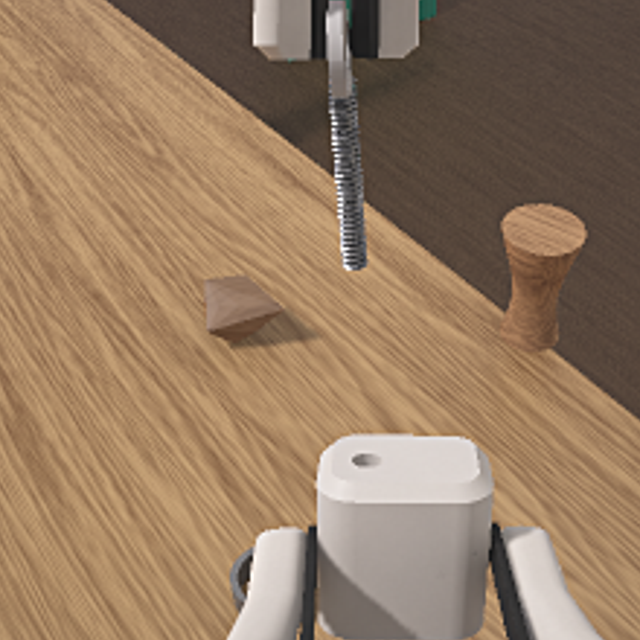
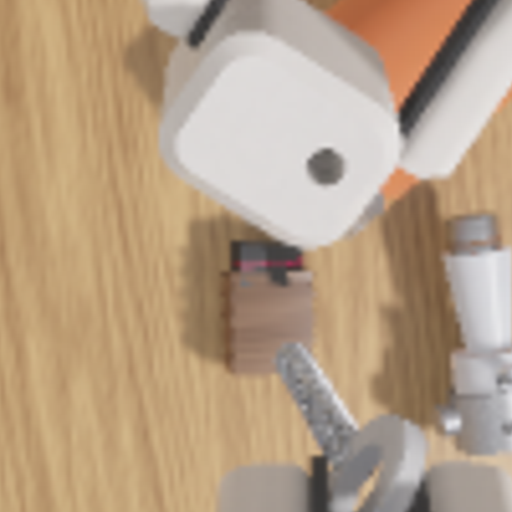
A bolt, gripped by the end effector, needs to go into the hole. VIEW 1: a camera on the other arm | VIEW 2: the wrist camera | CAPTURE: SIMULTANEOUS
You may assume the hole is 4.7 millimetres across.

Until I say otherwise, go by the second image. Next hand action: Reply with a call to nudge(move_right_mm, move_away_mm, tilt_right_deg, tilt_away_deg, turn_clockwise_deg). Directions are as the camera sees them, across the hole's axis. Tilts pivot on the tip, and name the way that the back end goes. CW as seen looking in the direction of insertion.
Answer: nudge(5.4, -10.4, -10, 7, 0)
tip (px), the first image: [355, 265]
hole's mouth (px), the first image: [367, 460]
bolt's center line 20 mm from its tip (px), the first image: [346, 140]
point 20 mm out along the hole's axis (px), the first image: [368, 333]
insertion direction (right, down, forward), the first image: [0.00, 0.97, 0.24]
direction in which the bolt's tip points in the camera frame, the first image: [0.07, 0.90, 0.44]
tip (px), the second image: [292, 358]
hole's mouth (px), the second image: [325, 167]
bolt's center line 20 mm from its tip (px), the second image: [333, 429]
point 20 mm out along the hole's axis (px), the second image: [333, 237]
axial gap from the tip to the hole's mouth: 2.69 cm
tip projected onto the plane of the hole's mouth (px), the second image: [286, 252]
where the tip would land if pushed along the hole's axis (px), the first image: [354, 429]
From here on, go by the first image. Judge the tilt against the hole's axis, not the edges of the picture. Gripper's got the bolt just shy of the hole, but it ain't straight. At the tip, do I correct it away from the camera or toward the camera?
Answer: Toward
